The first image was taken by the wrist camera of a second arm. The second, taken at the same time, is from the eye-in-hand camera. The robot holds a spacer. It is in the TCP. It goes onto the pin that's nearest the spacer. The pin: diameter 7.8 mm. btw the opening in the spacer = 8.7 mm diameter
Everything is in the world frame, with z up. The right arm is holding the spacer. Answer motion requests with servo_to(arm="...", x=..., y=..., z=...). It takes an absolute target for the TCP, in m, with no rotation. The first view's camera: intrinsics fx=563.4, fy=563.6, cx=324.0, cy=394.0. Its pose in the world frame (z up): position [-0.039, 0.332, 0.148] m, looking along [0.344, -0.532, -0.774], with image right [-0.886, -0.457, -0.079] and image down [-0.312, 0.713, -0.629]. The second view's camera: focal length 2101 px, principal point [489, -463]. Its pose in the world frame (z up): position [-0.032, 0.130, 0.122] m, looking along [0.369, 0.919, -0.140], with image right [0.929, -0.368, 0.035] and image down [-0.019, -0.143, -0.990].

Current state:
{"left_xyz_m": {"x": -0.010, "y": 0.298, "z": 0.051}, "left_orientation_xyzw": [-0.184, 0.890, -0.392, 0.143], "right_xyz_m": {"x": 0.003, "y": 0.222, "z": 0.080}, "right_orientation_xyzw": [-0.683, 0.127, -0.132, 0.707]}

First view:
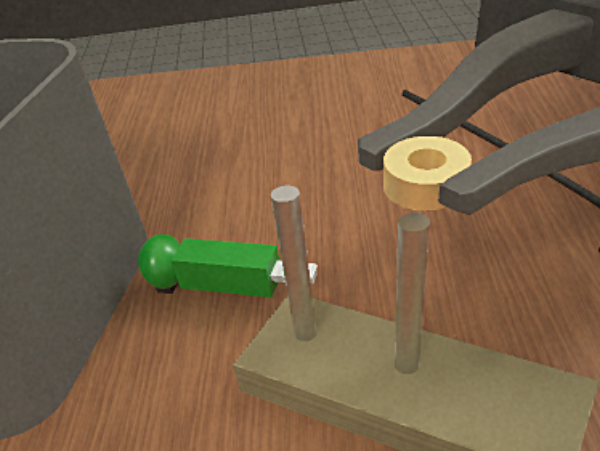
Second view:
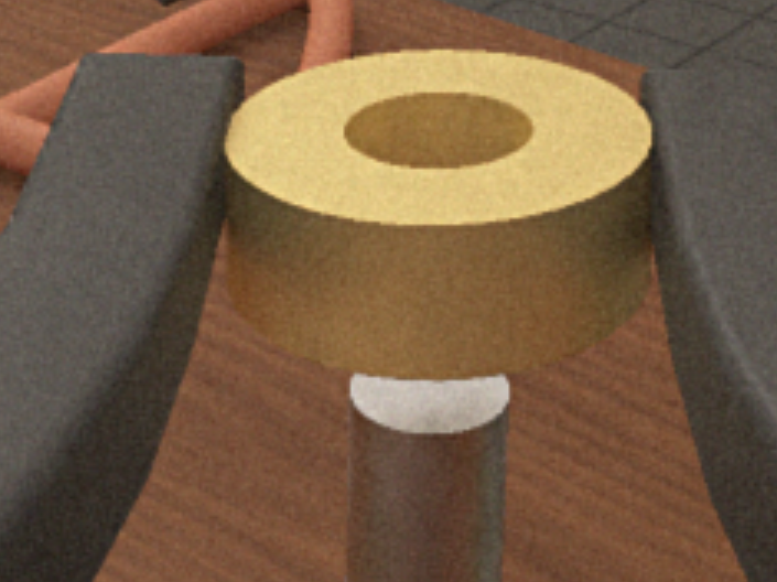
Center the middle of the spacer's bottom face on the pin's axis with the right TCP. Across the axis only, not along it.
servo_to(arm="right", x=0.004, y=0.225, z=0.080)
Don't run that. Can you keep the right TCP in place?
servo_to(arm="right", x=0.003, y=0.222, z=0.080)
